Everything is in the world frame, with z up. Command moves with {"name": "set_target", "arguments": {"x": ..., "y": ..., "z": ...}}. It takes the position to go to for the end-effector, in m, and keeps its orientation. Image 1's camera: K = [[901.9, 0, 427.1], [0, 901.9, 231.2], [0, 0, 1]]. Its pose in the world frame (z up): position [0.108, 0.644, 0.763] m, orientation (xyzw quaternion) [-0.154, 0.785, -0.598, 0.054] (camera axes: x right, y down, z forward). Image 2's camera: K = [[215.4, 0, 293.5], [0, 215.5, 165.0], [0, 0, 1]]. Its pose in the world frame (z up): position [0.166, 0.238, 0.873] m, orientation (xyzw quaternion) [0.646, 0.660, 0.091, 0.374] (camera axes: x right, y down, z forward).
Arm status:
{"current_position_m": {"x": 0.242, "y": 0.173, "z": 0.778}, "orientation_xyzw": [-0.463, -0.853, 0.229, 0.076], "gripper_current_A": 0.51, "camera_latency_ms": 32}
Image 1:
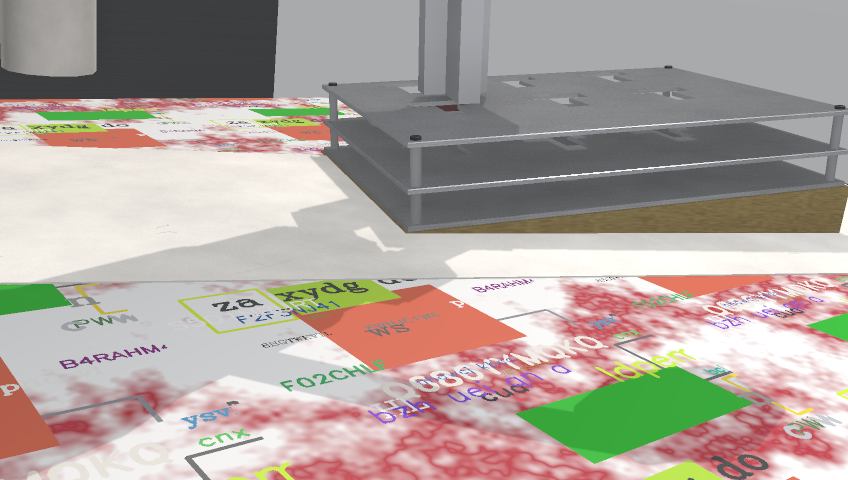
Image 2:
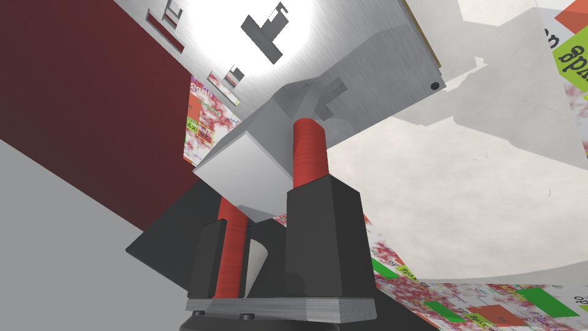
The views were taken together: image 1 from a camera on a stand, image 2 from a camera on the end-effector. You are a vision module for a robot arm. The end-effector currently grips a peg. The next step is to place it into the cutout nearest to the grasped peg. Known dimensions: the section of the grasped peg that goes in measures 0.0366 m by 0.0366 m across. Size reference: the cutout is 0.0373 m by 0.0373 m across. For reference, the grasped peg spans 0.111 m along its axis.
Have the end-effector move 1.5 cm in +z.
{"name": "set_target", "arguments": {"x": 0.242, "y": 0.173, "z": 0.793}}
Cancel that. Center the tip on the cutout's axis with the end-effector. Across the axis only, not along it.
{"name": "set_target", "arguments": {"x": 0.241, "y": 0.194, "z": 0.777}}
